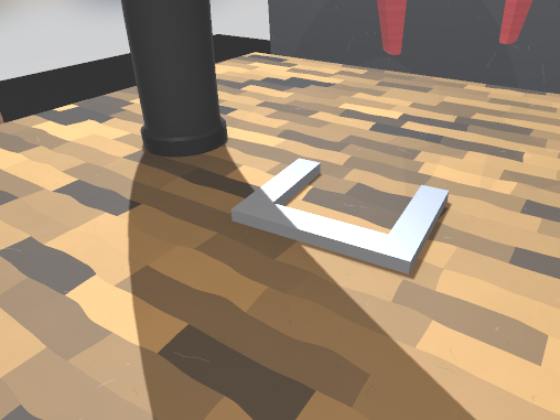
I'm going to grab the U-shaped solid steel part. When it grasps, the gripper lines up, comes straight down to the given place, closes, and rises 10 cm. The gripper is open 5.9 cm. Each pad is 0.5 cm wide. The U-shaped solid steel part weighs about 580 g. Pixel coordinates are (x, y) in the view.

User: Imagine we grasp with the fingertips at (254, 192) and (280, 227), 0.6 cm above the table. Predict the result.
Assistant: A finger hits the U-shaped solid steel part on the way in.
